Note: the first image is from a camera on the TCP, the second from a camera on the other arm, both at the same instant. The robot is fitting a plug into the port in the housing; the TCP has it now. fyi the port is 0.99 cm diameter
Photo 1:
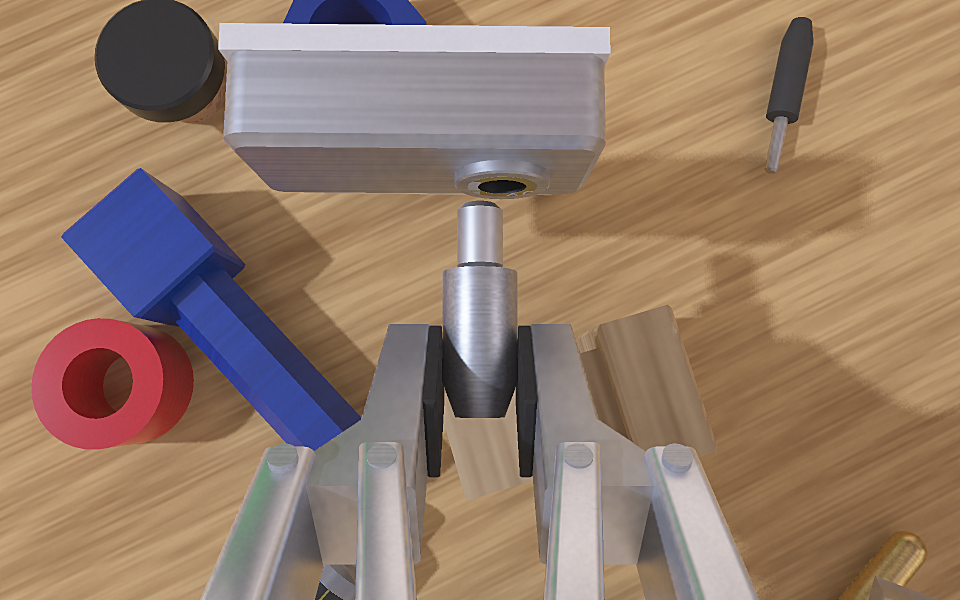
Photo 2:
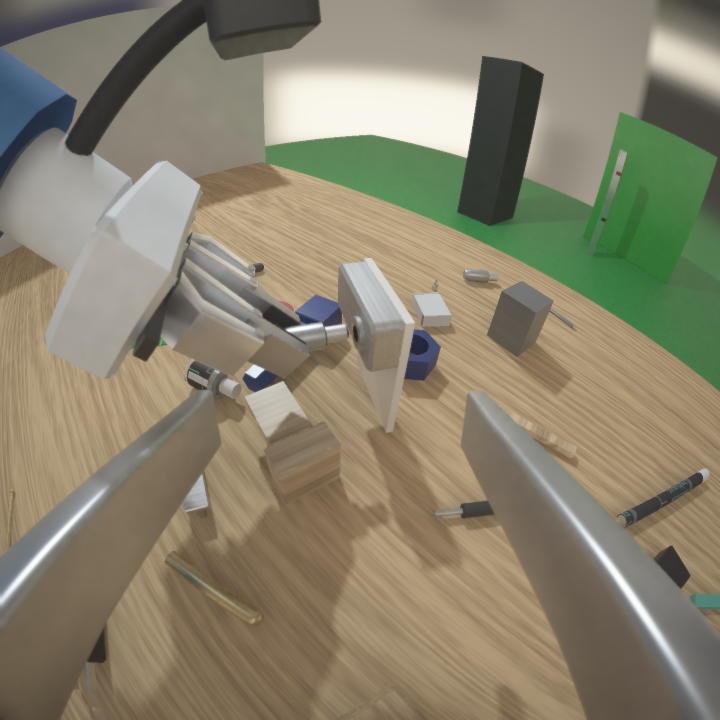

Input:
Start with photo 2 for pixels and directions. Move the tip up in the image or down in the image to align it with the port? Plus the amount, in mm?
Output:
Down, 1.8 mm
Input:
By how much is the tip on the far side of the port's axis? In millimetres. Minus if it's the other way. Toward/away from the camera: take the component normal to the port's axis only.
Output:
4.4
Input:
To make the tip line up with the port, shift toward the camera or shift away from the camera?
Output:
Toward
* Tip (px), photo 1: (480, 204)
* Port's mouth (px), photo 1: (502, 187)
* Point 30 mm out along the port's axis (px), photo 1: (502, 334)
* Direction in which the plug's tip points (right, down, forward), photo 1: [0.00, -0.99, 0.13]
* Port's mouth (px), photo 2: (355, 333)
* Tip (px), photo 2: (347, 331)
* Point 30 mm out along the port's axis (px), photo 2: (301, 342)
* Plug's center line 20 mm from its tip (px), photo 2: (312, 337)
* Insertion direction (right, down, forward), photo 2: [0.96, -0.16, 0.24]
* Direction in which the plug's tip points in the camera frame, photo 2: [0.96, -0.16, 0.25]
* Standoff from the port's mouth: 3.3 mm
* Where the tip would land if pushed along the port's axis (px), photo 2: (353, 331)
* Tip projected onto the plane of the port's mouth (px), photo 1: (480, 188)
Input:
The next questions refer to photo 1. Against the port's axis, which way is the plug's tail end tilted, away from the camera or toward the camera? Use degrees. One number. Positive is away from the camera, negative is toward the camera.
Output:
0
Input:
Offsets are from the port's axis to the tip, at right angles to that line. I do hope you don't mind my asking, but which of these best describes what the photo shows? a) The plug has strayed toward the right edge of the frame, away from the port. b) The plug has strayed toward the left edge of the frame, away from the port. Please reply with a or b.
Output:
b
